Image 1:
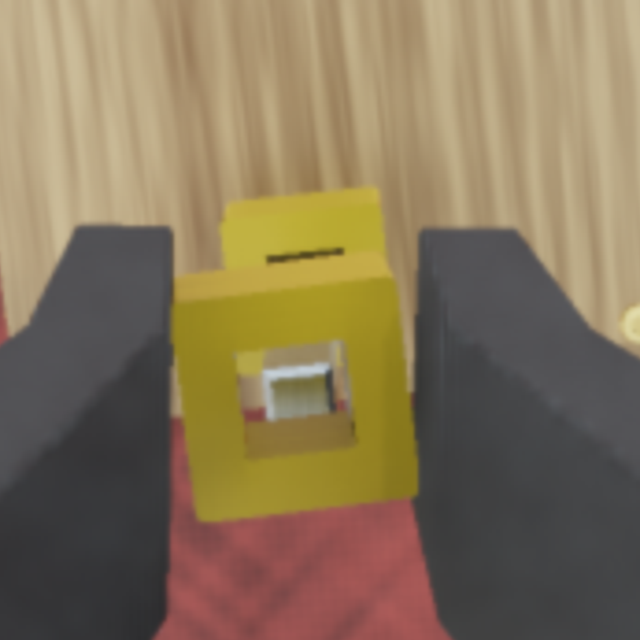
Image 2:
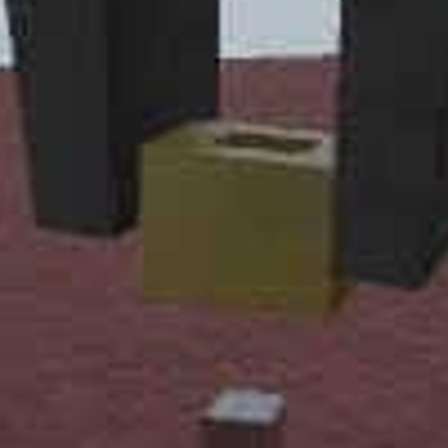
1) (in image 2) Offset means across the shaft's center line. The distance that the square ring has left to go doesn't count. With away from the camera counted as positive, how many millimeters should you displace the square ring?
-5.3 mm
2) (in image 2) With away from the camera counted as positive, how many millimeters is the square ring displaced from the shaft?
5.3 mm
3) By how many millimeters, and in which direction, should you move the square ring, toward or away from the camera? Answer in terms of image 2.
5.3 mm toward the camera
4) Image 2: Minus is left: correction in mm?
-1.3 mm
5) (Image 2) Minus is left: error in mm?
1.3 mm
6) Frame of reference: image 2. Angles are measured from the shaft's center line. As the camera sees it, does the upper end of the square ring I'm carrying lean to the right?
Yes
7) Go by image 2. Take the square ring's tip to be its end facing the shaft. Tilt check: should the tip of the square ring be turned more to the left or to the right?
right
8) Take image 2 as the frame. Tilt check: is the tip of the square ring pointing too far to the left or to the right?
left
